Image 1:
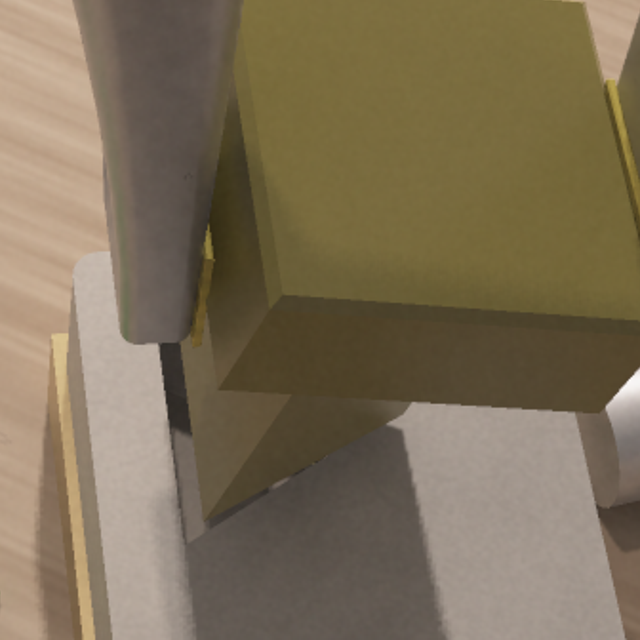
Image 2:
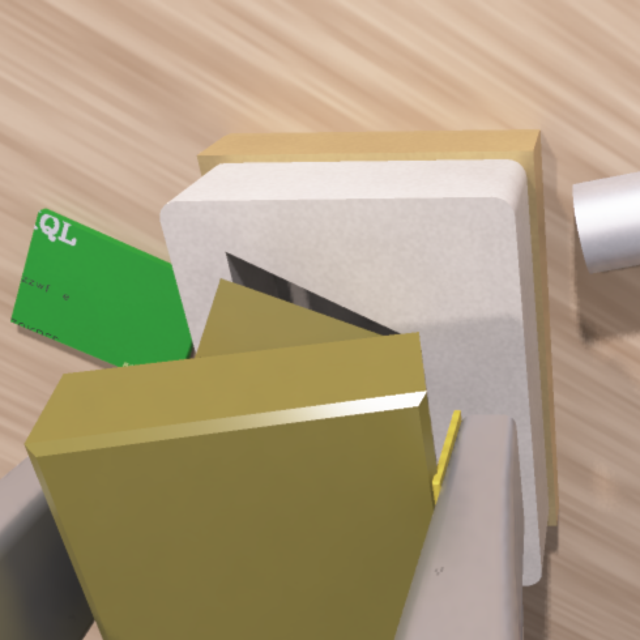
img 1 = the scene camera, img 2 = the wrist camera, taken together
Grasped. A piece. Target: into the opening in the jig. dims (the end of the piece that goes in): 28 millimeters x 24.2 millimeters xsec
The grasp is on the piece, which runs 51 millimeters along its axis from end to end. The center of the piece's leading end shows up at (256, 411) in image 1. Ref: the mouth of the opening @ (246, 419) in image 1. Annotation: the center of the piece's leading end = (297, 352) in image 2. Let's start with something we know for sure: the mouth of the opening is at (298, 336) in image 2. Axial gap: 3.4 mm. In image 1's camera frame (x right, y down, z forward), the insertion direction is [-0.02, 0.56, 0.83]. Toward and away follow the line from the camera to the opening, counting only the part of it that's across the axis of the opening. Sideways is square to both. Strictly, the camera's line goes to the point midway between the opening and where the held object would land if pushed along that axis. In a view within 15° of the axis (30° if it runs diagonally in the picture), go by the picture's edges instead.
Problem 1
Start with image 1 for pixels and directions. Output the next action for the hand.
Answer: Swing the piece's tail end 13° left and 3° to the near side, pivoting on its tip. Move the piece 1.0 mm left and 0.8 mm to the far side. Then slide it straight in.

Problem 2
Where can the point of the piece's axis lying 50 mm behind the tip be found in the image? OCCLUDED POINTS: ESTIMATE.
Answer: (436, 146)

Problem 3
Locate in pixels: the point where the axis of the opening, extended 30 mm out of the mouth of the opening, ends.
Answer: (274, 268)

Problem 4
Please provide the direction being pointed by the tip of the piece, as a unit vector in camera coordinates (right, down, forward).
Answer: [-0.26, 0.55, 0.80]

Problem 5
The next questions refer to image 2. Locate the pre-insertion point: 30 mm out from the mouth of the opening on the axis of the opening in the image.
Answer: (228, 441)

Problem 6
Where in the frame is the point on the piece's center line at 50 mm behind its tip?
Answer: (271, 562)

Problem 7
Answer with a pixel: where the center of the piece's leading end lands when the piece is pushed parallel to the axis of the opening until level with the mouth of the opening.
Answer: (304, 342)

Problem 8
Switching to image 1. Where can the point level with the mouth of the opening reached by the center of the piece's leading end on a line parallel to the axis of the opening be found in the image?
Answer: (253, 427)
